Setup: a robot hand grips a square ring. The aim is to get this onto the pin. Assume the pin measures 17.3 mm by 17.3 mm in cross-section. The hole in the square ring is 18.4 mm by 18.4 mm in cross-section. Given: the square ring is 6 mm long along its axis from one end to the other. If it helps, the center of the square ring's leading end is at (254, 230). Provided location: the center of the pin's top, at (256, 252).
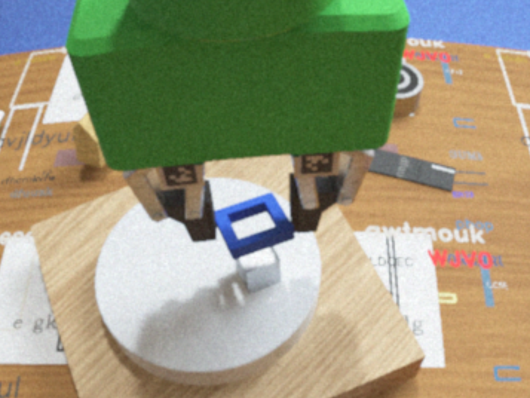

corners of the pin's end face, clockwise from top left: (232, 244), (266, 232), (280, 259), (246, 273)
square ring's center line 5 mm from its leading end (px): (252, 221)
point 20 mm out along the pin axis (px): (254, 227)
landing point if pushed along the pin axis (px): (255, 248)
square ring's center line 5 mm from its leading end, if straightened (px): (253, 223)
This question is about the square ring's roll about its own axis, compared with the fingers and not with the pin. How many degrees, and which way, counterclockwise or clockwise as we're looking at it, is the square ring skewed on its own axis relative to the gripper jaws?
15 degrees counterclockwise
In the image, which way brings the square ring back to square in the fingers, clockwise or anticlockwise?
clockwise
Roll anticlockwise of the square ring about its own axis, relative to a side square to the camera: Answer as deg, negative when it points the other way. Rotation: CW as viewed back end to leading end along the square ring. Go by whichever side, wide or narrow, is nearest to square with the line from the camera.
+11
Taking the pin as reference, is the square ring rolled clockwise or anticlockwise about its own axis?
clockwise
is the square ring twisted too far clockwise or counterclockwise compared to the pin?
clockwise
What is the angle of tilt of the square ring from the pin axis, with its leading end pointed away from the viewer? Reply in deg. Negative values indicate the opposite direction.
-14
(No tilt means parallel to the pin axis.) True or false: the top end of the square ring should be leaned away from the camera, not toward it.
False
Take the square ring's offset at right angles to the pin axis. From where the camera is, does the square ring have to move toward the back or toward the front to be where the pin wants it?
front
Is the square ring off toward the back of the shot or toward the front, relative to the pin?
Toward the back
